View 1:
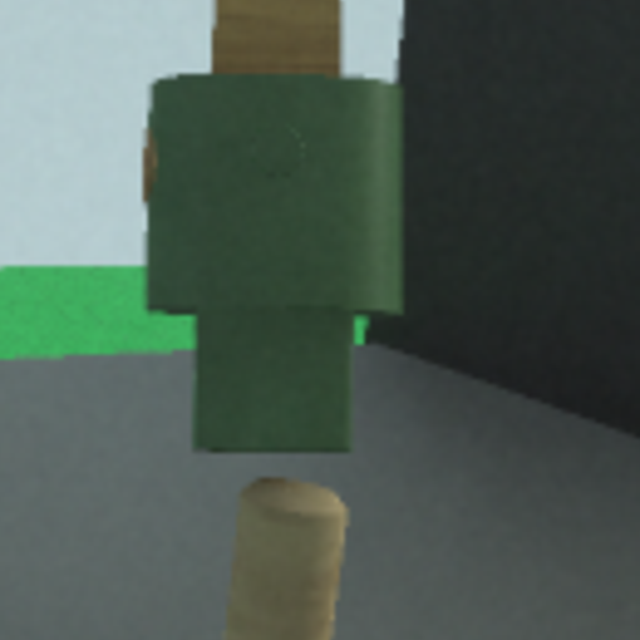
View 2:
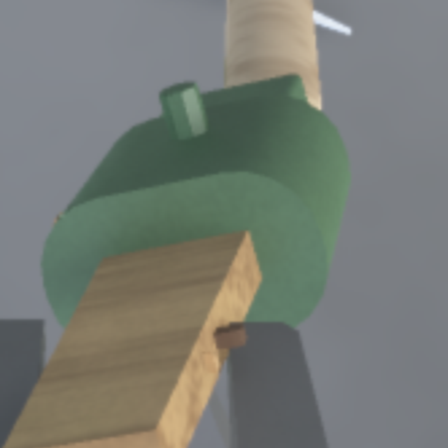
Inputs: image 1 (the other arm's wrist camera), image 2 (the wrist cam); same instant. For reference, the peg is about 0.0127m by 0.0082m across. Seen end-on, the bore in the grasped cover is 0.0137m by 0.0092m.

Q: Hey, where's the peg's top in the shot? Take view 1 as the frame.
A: (295, 486)

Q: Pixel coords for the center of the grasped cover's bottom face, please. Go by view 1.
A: (270, 451)

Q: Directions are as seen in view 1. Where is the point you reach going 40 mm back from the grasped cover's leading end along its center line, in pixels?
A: (275, 100)

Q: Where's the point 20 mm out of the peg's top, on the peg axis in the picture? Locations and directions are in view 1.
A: (315, 312)

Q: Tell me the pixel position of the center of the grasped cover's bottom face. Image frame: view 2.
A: (246, 134)

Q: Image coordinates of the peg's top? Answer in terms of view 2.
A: (272, 119)

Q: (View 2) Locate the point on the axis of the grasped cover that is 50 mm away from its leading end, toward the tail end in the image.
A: (163, 306)

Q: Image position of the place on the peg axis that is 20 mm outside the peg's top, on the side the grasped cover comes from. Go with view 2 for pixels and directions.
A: (274, 207)

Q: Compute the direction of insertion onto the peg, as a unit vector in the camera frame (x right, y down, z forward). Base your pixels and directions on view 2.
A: [0.05, -0.35, 0.94]

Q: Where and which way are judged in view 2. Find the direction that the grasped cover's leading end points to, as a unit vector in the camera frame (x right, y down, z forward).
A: [0.20, -0.15, 0.97]

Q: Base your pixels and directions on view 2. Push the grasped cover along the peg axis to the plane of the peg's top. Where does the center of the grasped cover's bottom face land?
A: (246, 120)

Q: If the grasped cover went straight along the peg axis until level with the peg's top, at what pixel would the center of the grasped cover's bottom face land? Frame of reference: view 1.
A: (267, 481)

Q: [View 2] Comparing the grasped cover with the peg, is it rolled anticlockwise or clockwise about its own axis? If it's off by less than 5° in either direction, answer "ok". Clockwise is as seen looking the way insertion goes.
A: anticlockwise

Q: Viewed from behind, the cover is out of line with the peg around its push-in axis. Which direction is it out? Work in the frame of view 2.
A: Counterclockwise

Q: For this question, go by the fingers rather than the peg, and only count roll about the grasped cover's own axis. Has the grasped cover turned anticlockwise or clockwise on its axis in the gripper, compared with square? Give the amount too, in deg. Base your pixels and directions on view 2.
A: anticlockwise, 17°

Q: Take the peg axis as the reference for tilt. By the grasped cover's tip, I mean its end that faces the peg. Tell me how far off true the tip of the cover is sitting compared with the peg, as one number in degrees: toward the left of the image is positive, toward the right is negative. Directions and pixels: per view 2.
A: -8°

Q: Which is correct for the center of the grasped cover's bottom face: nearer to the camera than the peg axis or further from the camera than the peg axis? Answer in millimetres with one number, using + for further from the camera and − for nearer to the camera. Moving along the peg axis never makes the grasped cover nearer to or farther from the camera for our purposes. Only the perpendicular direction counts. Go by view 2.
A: 0.1

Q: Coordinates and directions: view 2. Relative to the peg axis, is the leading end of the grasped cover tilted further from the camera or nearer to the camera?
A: further

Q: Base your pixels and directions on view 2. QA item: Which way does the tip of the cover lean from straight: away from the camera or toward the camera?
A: The tip leans 12° away from the camera.

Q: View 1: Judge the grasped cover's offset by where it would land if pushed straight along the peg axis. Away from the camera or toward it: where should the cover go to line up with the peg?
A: Toward it

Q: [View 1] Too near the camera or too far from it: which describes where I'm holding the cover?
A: Too far from it.

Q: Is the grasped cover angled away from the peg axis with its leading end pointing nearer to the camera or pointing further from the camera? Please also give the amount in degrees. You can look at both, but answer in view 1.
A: nearer, 13°
